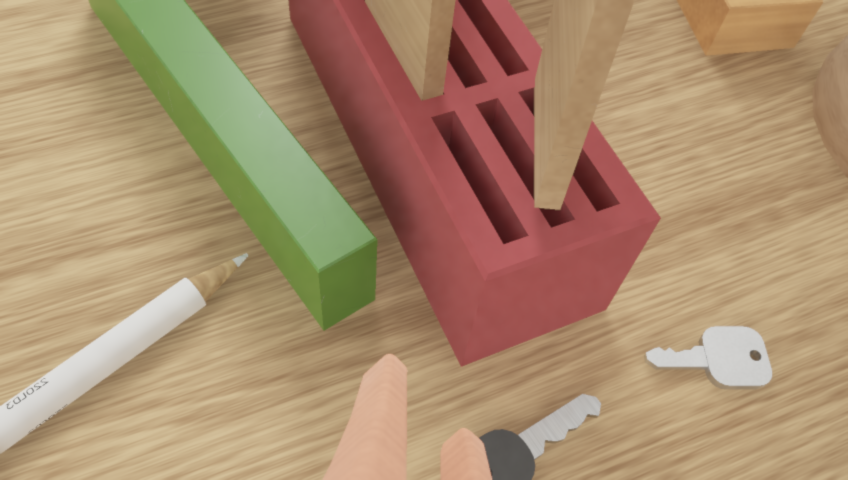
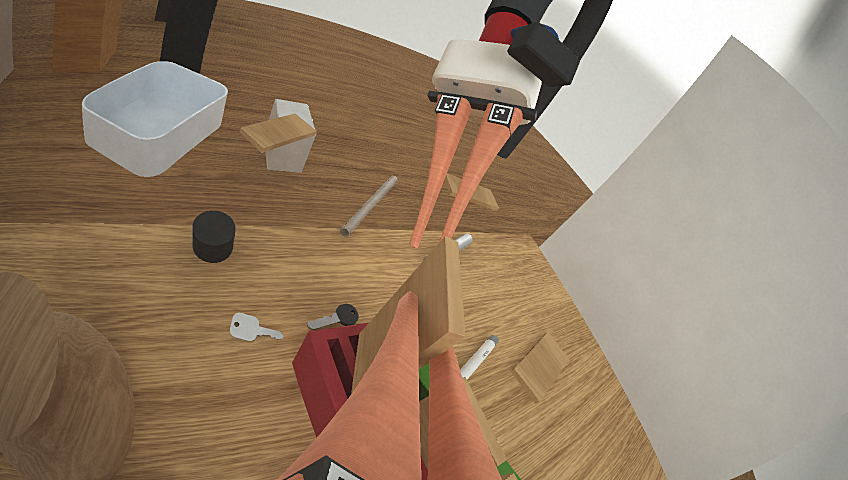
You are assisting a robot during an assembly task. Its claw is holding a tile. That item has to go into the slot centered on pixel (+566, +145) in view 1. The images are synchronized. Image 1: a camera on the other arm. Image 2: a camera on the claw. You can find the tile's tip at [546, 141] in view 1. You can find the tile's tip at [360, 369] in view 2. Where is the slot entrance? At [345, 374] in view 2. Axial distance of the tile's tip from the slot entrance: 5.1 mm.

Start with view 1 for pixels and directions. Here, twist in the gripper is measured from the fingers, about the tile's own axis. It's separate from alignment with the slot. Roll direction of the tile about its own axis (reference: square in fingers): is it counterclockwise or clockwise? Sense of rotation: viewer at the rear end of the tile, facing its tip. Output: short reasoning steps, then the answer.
Across its tip, its midline runs from [534, 140] to [558, 142]
Square in the fingers, that would run from [535, 137] to [557, 146]
So it's rolled about 22° counterclockwise
Answer: Counterclockwise
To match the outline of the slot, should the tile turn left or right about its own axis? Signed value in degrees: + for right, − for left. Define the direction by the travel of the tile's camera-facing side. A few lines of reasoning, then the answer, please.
Across its tip, its midline runs from [534, 140] to [558, 142]
Matched to the slot, that would run from [535, 145] to [557, 138]
So it's rolled about 28° left
Answer: 28
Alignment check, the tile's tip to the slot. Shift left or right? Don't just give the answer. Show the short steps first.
Tip at [546, 141], slot at [566, 145]
Gap along the axis ≈ 5.1 mm
Pushed straight in, it lands at [542, 153]
Its miss has a component of 20.1 px left
Scale that way ≈ 3.53 px/mm
Offset = 20.1 / 3.53 = 5.7 mm
Answer: Right
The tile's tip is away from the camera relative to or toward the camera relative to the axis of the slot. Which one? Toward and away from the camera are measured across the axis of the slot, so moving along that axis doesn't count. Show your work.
View 1: tip at [546, 141], slot at [566, 145]
View 2: tip at [360, 369], slot at [345, 374]
Let g be the gap along the axis, d the offset away from view 1's camera, and s the offset to the right in view 1
s ≈ -5.7 mm
In view 1 it looks -0.8 mm out along the axis: 0.67 g + 0.75 d + 0.01 s = -0.8
In view 2 it looks 8.4 mm out along the axis: 0.45 g - 0.85 d - 0.26 s = 8.4
Solving: g = 5.0 mm, d = -5.5 mm
Answer: Toward
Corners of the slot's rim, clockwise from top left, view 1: [517, 92], [539, 85], [620, 203], [596, 211]
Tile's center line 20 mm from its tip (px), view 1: [561, 91]
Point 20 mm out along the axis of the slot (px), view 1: [584, 97]
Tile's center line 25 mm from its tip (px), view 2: [377, 353]
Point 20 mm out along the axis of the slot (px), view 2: [356, 362]
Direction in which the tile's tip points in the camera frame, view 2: [-0.51, 0.62, 0.60]
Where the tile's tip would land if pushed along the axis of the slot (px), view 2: [357, 371]
